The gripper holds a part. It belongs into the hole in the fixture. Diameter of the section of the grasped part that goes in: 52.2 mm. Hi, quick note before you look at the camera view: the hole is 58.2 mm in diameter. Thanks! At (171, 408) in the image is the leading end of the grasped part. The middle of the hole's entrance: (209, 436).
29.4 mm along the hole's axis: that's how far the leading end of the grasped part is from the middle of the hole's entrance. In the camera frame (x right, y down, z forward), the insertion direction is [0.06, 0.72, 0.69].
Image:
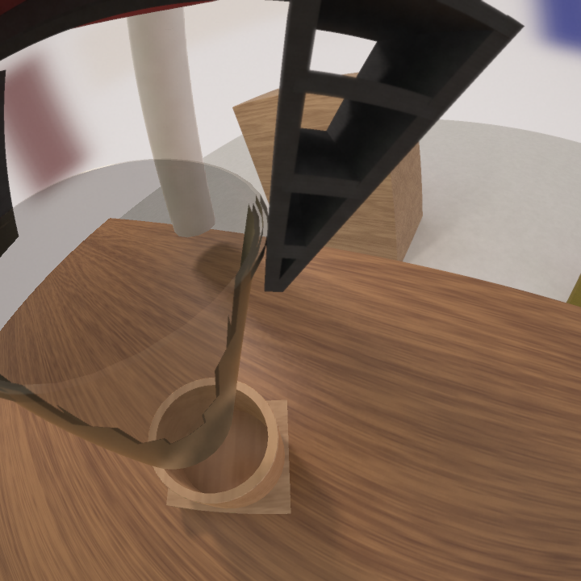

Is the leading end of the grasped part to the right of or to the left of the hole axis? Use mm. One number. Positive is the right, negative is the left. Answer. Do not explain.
-7.8
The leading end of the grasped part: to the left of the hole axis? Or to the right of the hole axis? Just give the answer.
Left
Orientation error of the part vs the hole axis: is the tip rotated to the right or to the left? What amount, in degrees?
Left, 9°
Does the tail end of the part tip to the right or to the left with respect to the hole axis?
Right
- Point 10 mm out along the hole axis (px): (202, 429)
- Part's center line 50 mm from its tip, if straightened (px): (108, 335)
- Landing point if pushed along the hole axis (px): (194, 431)
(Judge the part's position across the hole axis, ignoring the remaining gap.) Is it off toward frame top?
Yes
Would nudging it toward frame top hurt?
Yes
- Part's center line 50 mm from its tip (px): (131, 336)
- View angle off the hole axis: 25°
